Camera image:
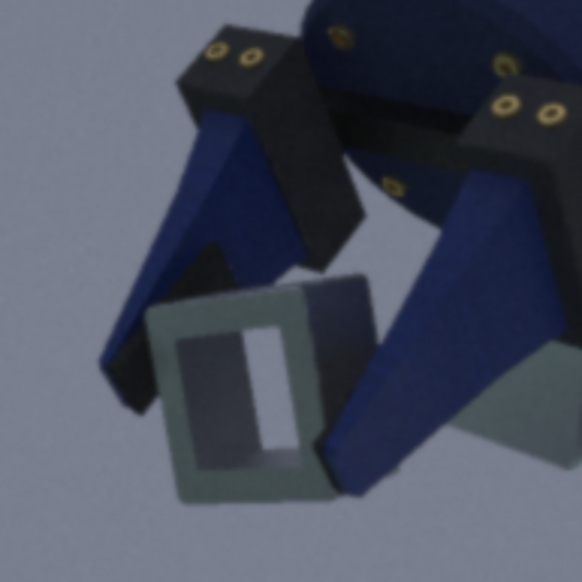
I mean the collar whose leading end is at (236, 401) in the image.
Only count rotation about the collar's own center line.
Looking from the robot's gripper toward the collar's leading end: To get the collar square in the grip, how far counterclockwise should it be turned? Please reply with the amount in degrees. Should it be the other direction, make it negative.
20
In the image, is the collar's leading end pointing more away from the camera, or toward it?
Toward
